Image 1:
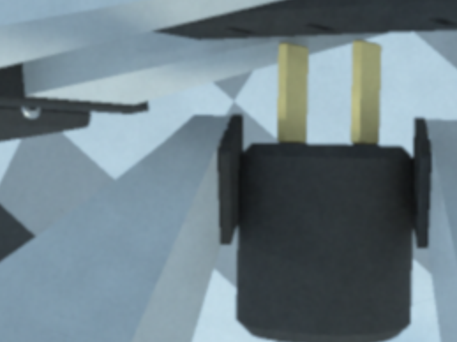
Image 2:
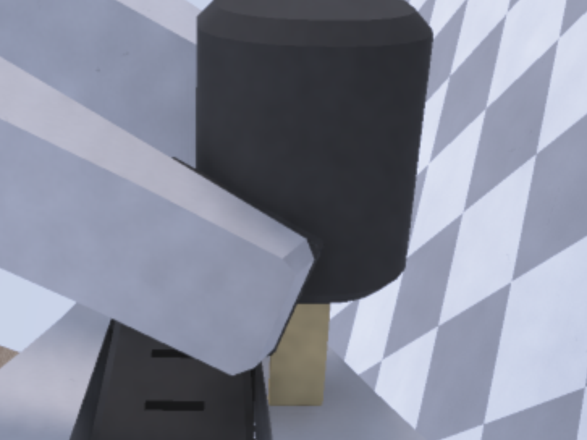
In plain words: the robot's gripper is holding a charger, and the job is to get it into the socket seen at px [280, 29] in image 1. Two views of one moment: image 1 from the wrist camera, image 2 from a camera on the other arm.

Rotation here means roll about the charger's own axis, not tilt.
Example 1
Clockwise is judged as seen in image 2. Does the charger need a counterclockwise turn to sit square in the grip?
No
